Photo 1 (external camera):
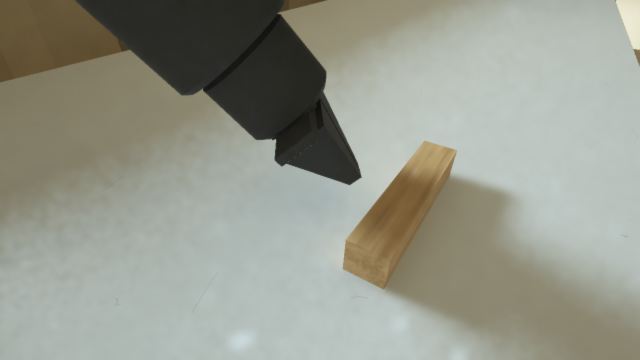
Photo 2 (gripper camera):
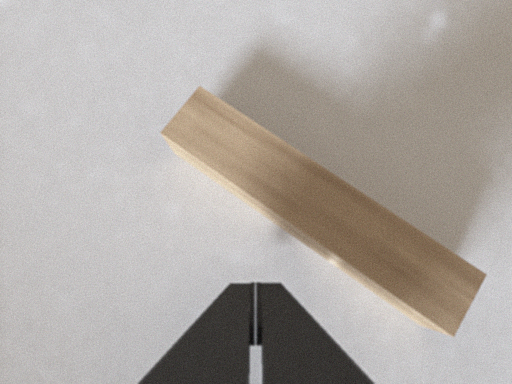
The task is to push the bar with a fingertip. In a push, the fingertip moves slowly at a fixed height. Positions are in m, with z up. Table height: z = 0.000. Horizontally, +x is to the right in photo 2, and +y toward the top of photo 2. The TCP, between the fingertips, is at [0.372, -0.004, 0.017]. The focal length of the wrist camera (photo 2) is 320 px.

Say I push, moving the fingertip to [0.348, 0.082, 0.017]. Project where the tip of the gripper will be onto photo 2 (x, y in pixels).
[197, 70]

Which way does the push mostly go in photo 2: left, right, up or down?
up

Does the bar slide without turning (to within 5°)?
No

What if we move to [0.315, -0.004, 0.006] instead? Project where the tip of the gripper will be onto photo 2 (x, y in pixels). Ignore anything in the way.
[106, 289]

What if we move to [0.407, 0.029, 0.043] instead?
[376, 180]

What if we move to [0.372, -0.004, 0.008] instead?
[255, 289]
